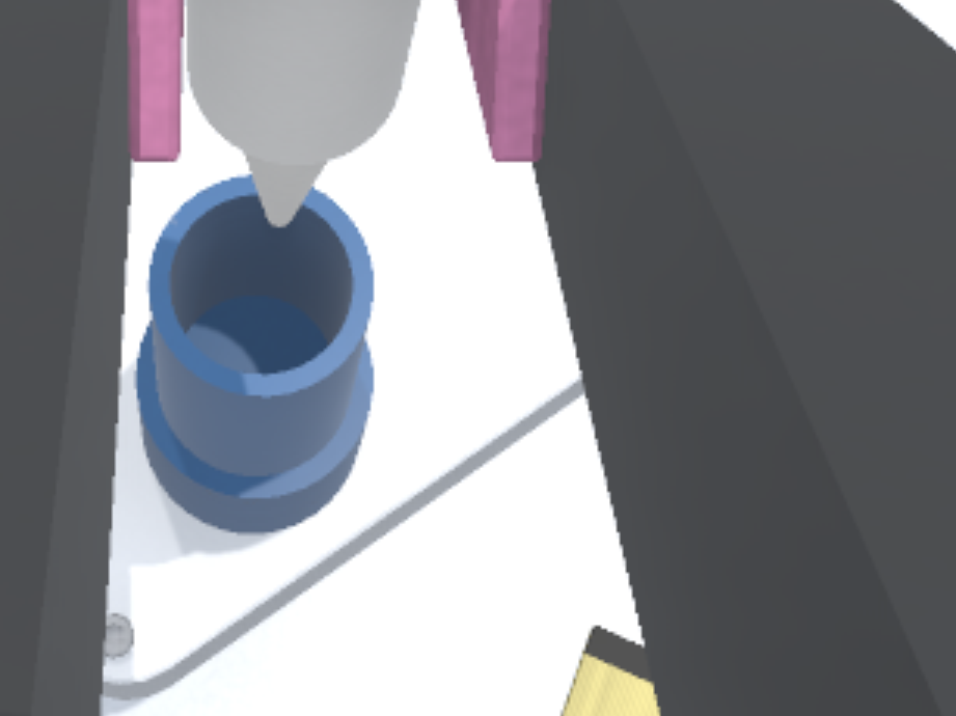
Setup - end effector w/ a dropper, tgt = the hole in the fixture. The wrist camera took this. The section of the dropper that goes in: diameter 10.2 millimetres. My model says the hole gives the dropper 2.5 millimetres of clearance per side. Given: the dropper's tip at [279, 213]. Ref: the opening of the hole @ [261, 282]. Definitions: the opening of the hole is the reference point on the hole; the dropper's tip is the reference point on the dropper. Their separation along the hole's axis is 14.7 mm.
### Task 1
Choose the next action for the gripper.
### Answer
It's lined up and straight, so slide it straight in.
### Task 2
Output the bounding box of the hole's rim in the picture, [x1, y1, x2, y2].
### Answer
[169, 194, 352, 374]
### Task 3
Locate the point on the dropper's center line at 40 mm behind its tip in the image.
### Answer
[300, 17]
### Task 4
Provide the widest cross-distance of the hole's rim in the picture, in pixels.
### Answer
183 px
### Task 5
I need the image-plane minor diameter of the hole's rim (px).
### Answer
178 px
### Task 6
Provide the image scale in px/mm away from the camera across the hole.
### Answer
11.9
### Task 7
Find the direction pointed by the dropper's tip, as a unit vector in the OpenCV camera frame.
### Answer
[0.00, 0.46, 0.89]
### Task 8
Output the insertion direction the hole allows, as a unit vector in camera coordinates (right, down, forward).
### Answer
[0.00, 0.46, 0.89]
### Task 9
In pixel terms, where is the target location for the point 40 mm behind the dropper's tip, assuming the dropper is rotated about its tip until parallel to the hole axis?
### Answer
[296, 17]
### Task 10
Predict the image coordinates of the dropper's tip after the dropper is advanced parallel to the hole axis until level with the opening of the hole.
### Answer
[274, 267]
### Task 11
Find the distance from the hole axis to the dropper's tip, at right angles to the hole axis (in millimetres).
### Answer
1.7 mm
